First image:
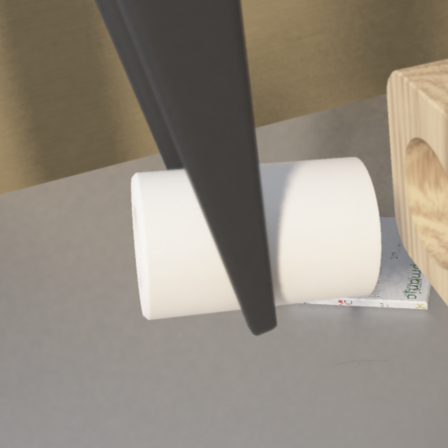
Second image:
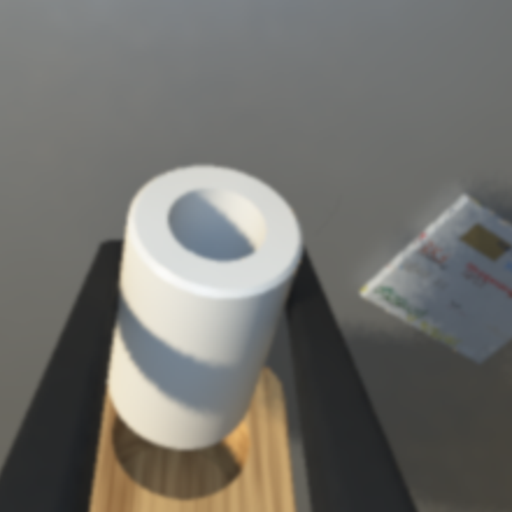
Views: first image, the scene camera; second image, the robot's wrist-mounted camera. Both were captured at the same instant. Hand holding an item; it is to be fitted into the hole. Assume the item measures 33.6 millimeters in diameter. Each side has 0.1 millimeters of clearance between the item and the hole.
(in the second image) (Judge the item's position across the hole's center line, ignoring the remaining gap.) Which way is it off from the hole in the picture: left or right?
Left
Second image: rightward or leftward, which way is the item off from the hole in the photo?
leftward
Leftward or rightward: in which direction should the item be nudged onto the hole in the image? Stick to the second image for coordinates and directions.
Rightward
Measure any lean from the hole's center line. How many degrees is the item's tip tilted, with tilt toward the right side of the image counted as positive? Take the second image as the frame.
-3°
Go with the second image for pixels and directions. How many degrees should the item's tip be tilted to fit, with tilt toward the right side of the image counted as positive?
3°
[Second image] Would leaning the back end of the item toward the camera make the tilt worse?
Yes
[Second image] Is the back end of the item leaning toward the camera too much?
Yes
